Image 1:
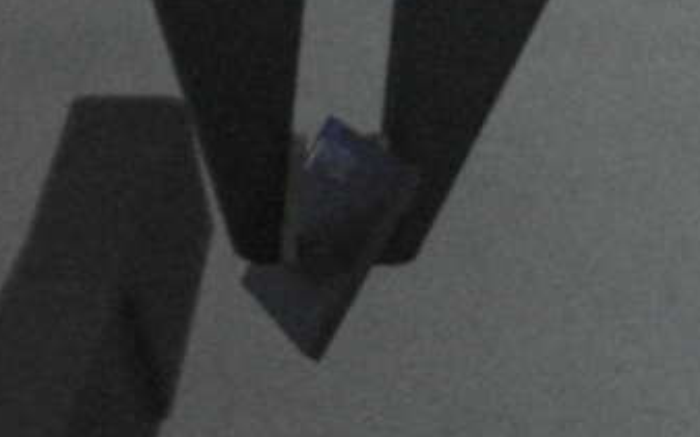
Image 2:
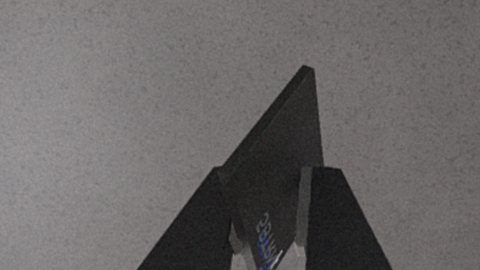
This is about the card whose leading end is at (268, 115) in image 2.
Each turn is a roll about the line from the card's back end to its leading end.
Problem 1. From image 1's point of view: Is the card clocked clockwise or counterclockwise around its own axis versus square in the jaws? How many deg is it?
clockwise, 25°

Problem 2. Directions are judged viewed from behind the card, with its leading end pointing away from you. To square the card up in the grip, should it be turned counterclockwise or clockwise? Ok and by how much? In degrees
clockwise, 25°

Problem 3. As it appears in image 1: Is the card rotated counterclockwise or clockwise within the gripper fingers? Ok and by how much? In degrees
clockwise, 25°

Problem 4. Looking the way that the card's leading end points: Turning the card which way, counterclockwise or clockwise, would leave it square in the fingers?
clockwise
